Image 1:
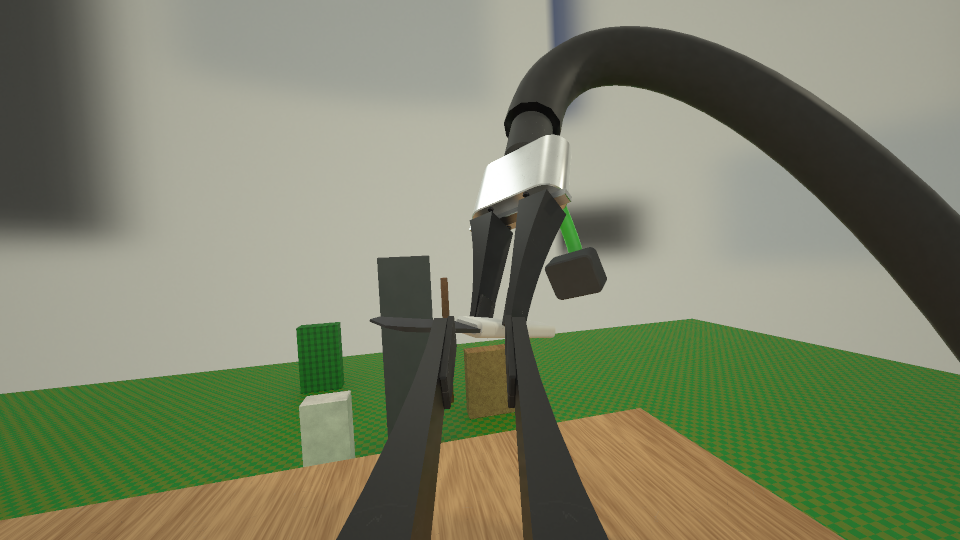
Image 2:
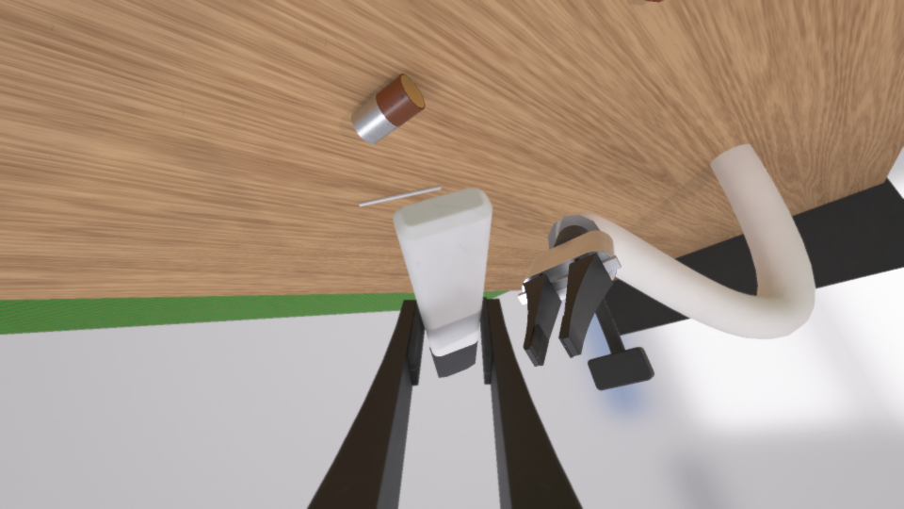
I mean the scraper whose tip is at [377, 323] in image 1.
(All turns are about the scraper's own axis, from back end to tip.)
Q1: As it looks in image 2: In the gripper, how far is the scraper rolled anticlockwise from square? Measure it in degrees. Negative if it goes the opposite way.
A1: 20
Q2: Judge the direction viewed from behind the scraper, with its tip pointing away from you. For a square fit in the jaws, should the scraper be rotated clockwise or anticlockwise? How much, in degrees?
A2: Clockwise, 20°
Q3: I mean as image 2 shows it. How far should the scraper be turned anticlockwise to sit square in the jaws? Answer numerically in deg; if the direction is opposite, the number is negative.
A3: -20
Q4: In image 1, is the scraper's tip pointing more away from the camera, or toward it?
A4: Toward
